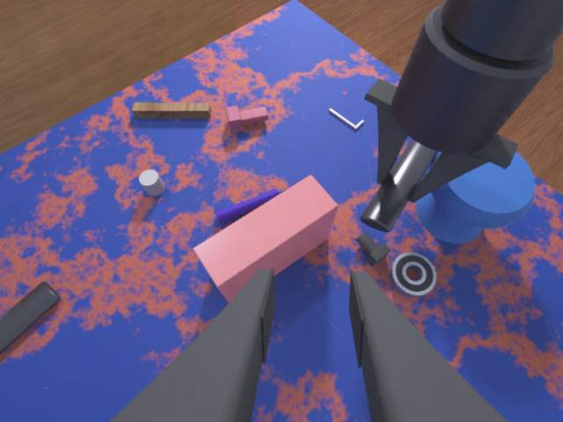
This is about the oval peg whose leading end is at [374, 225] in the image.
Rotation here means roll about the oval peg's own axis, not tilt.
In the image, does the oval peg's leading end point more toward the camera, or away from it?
Toward

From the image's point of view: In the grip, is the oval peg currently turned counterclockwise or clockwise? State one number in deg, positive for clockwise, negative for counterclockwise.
-14

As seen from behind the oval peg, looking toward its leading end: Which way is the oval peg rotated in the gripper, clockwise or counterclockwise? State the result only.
Clockwise

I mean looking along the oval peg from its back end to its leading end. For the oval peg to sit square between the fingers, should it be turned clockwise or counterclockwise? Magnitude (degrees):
14° counterclockwise

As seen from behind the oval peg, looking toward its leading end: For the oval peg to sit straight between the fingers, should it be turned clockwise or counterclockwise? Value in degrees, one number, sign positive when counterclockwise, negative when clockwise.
14
